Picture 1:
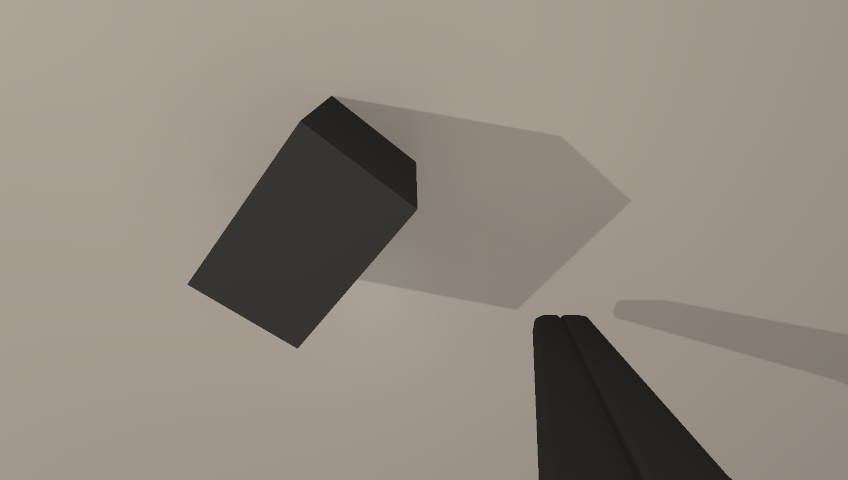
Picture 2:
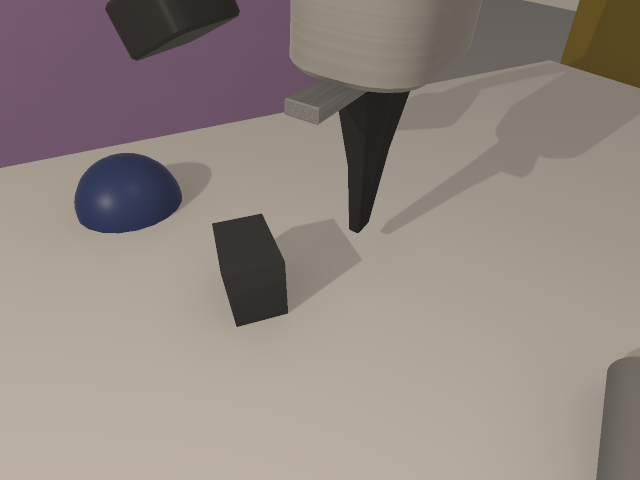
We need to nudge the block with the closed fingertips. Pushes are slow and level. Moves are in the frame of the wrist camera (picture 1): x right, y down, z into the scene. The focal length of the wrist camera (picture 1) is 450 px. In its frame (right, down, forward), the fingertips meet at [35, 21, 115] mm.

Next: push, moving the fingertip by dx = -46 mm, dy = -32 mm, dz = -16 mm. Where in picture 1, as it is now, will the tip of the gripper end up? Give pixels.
[374, 191]

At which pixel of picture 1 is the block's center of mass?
[315, 215]

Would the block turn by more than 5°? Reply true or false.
true
